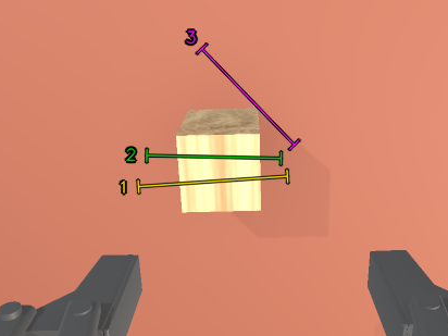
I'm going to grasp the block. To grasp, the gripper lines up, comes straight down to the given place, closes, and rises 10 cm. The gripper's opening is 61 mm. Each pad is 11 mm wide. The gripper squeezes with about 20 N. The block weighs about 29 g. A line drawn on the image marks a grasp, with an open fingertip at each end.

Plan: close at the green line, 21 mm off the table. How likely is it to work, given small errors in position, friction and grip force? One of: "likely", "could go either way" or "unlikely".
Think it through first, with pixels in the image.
Open fingertips: (146, 155) and (281, 158)
Way in: clear.
The fingers overlap it by 21 mm from their tips.
Width at the pads: 33 mm
Once gripped, the pads press on it head-on.
Weight: about 29 g
Center of mass: (222, 156), 1 mm horizontally from the middle of where it's gripped
The pads can hold that.
Answer: likely
